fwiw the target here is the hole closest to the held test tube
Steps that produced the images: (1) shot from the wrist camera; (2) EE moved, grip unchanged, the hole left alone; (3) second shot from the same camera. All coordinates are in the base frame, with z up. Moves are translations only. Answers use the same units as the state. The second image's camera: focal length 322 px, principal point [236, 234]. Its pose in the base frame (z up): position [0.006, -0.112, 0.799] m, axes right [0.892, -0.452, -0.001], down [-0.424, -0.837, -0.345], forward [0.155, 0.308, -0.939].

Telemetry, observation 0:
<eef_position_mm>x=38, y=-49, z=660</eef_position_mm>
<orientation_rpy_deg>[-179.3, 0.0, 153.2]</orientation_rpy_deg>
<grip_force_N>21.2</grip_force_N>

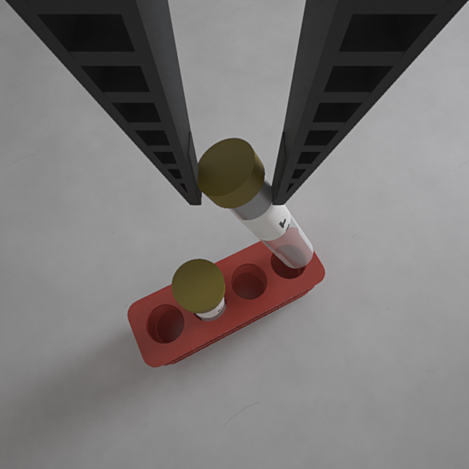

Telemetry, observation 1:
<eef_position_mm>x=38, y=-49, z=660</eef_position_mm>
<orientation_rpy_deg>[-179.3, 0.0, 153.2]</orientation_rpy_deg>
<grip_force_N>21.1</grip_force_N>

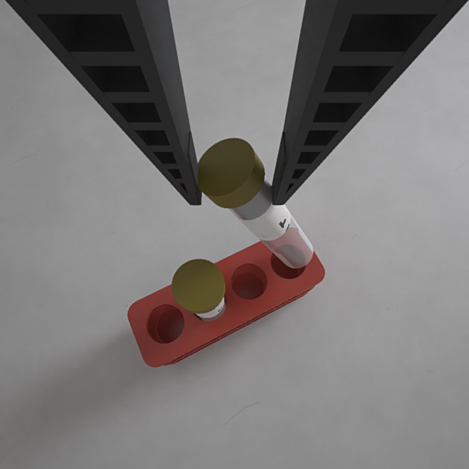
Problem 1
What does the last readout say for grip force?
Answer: 21.1 N
